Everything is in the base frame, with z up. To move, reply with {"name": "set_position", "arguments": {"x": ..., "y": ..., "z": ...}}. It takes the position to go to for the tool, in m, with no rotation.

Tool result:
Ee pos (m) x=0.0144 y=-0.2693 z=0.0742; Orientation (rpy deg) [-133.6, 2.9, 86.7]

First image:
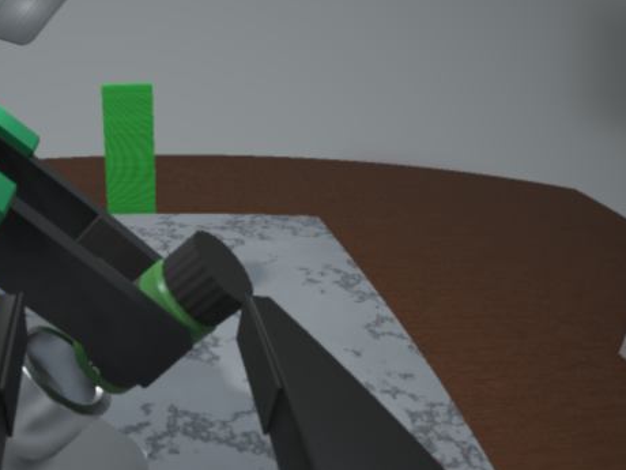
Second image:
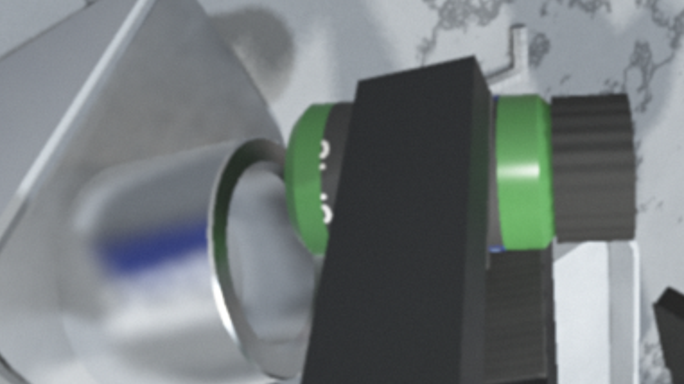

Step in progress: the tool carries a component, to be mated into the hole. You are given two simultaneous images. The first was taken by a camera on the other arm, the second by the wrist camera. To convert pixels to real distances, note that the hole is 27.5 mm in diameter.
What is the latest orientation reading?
[-133.6, 2.9, 86.7]
